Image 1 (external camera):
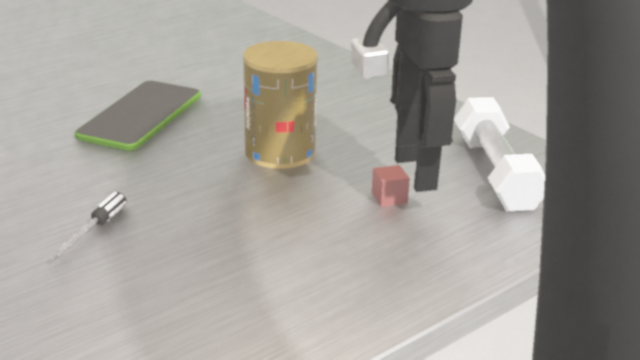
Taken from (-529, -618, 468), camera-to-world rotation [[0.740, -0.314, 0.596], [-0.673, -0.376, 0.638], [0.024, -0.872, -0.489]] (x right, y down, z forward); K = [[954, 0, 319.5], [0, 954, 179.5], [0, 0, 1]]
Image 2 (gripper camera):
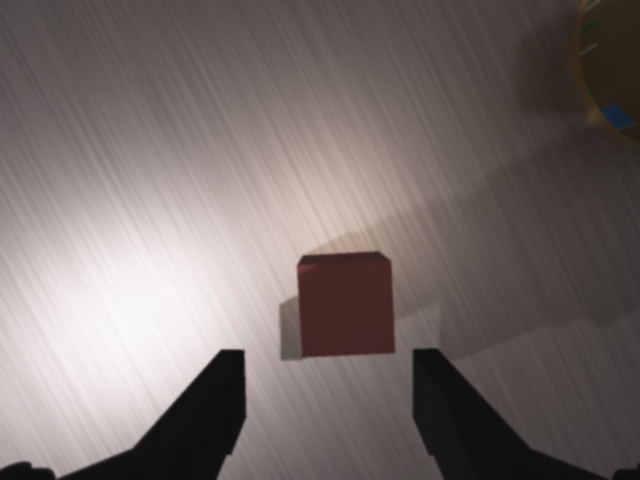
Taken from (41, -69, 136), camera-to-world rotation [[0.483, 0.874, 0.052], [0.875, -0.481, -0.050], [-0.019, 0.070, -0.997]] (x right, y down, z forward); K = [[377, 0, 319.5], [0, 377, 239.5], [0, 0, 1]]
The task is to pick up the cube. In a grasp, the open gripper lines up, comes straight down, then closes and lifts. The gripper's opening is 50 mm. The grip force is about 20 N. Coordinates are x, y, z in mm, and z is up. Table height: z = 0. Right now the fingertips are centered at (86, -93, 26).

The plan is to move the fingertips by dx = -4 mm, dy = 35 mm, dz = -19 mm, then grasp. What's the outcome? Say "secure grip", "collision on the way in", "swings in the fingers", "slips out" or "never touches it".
collision on the way in

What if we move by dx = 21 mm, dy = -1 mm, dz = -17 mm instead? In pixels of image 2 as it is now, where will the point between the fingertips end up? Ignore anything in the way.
(355, 414)
